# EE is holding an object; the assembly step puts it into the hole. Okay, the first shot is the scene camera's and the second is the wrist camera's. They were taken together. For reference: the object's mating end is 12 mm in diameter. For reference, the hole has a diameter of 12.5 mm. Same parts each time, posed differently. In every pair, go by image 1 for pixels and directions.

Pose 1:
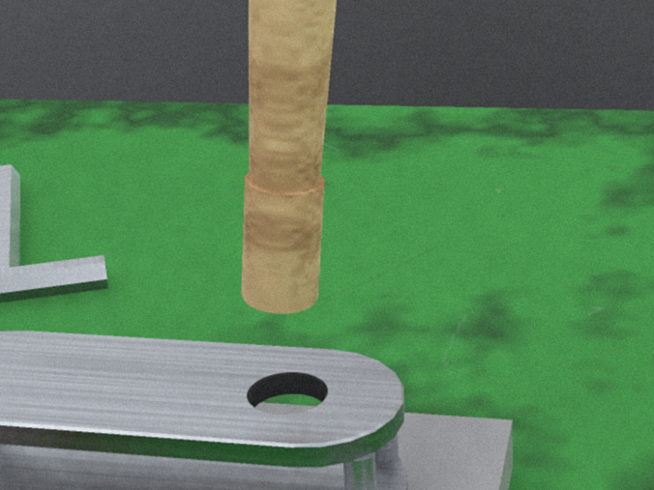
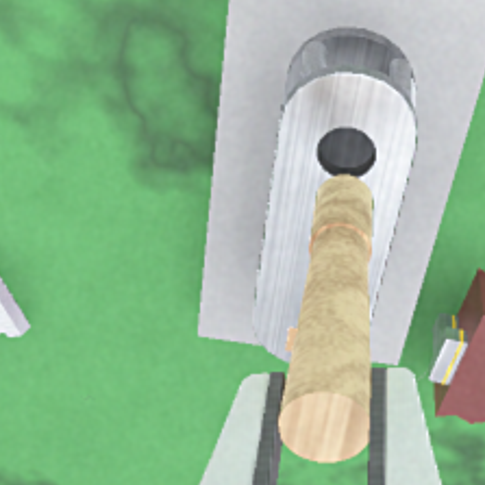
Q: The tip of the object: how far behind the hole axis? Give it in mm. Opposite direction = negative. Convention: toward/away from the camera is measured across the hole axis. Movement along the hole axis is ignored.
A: 0.0
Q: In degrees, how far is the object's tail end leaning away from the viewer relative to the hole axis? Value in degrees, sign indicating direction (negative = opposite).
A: 0
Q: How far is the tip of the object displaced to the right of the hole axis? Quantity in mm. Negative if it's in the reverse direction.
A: 0.0
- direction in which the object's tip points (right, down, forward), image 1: [-0.05, 0.91, 0.41]
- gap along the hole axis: 17.5 mm

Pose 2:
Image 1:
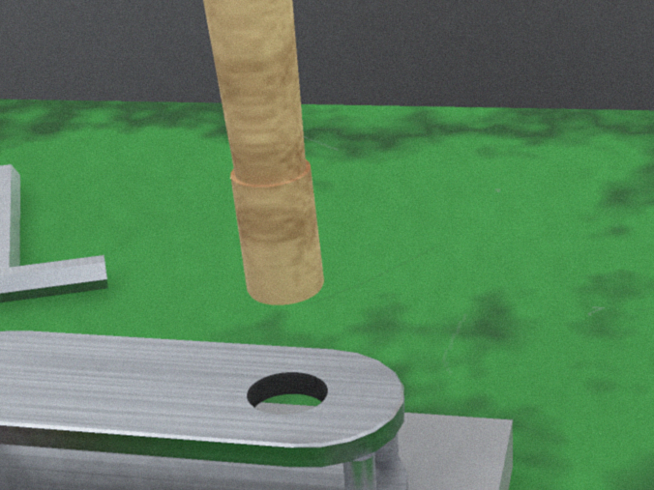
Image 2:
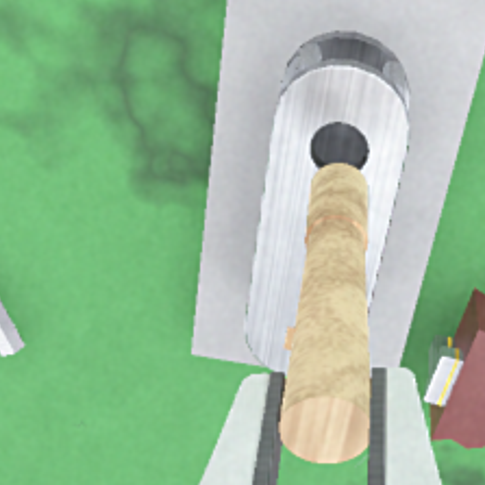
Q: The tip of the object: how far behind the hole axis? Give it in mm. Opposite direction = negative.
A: -1.0
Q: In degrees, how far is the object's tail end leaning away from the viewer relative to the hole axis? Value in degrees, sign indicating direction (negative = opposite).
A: -1
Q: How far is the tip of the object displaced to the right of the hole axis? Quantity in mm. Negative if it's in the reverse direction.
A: 1.1
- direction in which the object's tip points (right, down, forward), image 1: [0.11, 0.89, 0.43]
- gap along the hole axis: 19.7 mm

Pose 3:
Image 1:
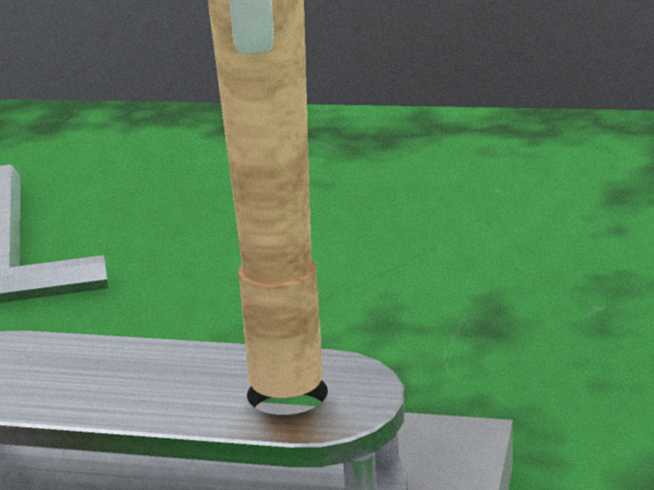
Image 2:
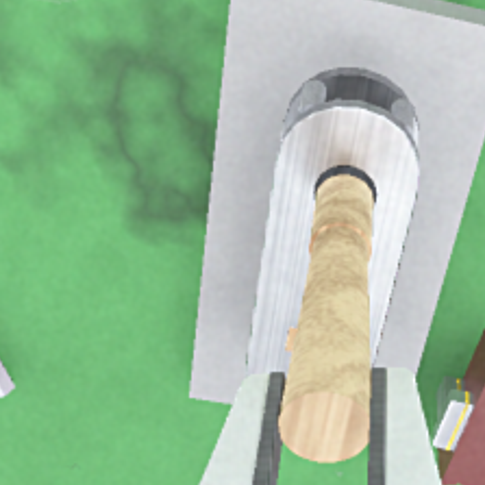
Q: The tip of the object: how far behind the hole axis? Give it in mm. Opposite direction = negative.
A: 0.0
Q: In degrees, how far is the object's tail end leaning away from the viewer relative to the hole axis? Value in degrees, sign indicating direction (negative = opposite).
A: 0
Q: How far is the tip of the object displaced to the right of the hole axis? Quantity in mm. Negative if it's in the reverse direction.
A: 0.0
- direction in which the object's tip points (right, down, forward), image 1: [0.06, 0.90, 0.42]
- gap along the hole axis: 2.6 mm
